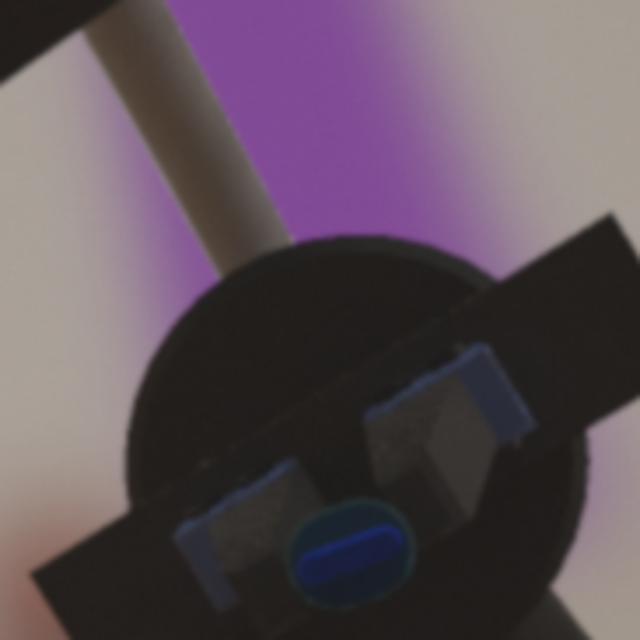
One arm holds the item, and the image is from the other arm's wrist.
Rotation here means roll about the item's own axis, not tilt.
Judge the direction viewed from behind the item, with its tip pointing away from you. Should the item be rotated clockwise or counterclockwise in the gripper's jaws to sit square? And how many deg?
clockwise, 10.5°
